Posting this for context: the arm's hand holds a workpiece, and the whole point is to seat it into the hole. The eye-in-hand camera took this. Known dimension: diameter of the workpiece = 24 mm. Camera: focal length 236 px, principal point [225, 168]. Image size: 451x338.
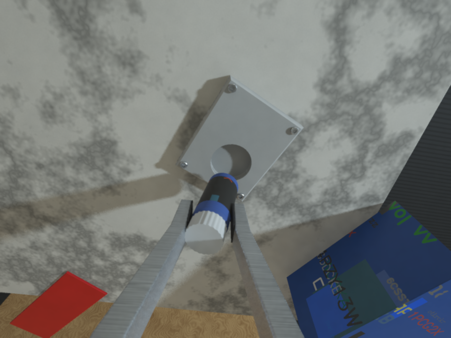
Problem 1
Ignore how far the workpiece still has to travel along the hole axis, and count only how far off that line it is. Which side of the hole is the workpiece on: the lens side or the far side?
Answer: the far side
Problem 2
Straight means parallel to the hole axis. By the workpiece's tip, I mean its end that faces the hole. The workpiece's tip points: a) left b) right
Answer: b
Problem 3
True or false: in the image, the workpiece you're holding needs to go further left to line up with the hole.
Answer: False
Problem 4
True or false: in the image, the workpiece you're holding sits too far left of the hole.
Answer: True
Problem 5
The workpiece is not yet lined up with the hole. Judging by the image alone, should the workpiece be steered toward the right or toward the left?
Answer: Toward the right
